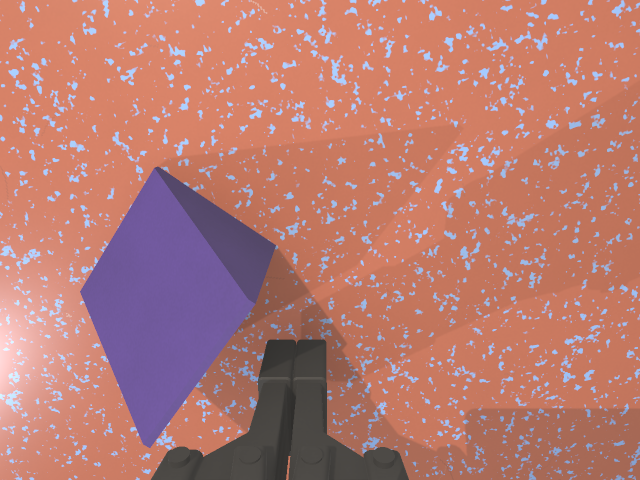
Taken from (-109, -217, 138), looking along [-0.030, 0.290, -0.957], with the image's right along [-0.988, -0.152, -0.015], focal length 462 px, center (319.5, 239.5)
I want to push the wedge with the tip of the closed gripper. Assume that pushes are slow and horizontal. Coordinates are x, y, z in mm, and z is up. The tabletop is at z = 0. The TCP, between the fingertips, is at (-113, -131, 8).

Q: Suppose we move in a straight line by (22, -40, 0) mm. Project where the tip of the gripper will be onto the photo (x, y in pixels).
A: (241, 249)

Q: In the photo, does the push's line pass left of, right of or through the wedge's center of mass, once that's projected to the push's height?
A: Right of it

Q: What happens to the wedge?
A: It slides, and turns counterclockwise by about 35° (seen from above).
